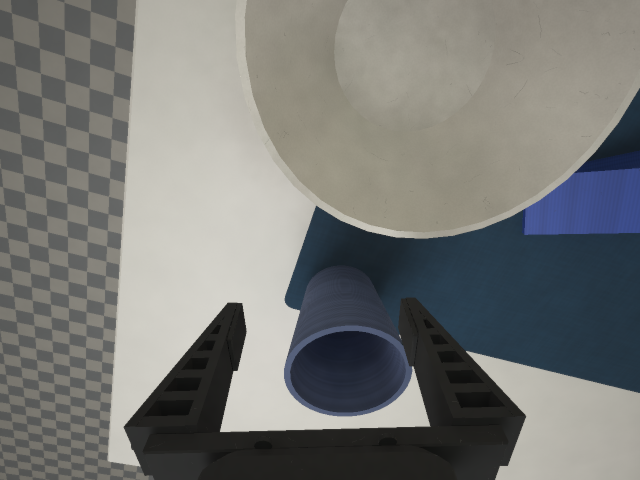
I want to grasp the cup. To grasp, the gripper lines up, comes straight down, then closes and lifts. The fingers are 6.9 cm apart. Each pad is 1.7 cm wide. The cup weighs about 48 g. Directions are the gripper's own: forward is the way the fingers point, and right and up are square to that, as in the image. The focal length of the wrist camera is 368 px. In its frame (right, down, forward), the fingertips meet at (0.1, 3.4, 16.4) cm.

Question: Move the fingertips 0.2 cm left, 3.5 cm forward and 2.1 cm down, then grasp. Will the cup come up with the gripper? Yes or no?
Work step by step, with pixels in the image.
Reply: Open fingertips: (257, 305) and (380, 302)
Their height above the table: 5.1 cm
Way in: a finger hits the cup at (387, 338).
Answer: No

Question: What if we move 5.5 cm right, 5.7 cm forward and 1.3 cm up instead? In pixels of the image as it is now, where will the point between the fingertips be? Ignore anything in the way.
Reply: (416, 228)

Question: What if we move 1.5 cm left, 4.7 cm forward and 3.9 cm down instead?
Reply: (297, 315)

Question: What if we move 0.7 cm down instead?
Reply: (322, 327)

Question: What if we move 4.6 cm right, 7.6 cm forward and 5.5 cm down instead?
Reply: (387, 303)

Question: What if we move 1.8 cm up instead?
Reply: (321, 281)

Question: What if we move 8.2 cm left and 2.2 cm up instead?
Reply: (126, 279)

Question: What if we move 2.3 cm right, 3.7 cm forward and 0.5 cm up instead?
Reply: (364, 260)

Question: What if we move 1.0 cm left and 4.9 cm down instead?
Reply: (304, 390)
